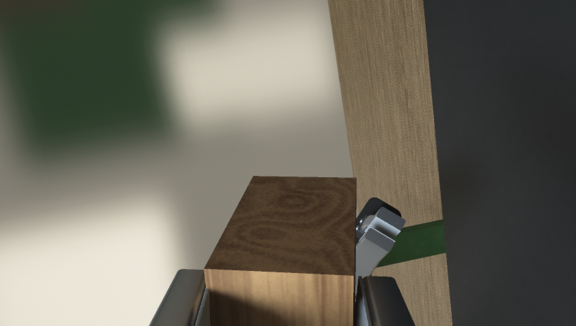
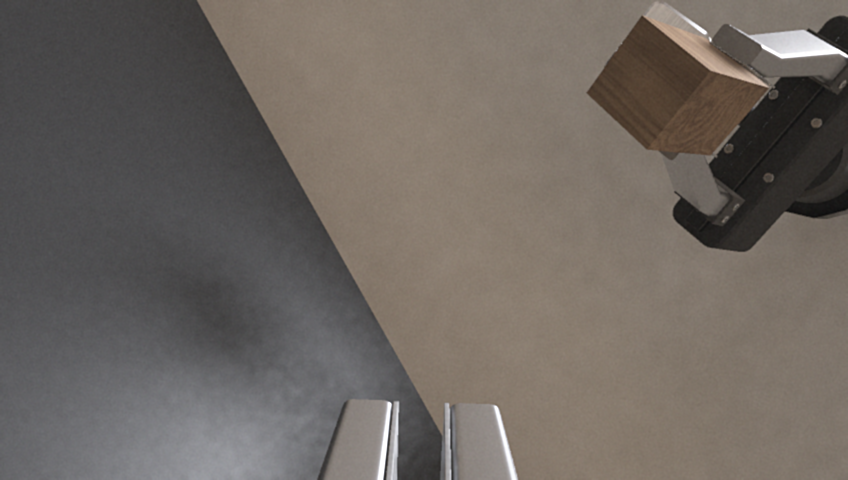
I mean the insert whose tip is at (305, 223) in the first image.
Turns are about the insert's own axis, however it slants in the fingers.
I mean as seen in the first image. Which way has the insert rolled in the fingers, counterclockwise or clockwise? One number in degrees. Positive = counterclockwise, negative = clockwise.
4
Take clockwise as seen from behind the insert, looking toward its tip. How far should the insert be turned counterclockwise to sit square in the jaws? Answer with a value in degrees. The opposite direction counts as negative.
-4
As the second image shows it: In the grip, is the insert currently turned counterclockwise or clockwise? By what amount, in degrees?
clockwise, 4°
